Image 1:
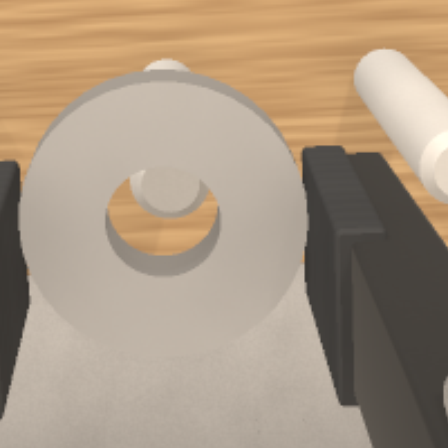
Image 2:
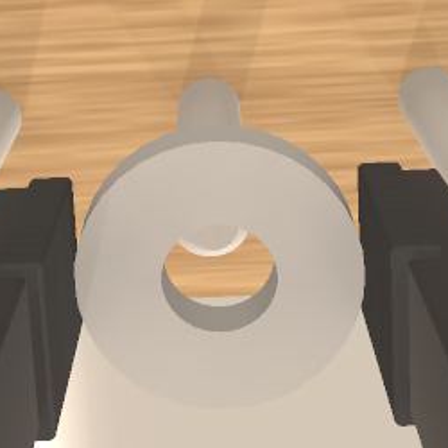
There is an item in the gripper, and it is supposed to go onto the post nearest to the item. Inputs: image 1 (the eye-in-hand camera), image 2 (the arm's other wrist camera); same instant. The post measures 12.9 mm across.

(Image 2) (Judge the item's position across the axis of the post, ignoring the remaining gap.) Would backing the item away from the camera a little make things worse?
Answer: Yes

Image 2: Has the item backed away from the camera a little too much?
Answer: Yes

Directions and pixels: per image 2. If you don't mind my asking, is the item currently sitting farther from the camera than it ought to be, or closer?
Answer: farther

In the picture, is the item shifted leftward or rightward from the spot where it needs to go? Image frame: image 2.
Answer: It's shifted rightward.
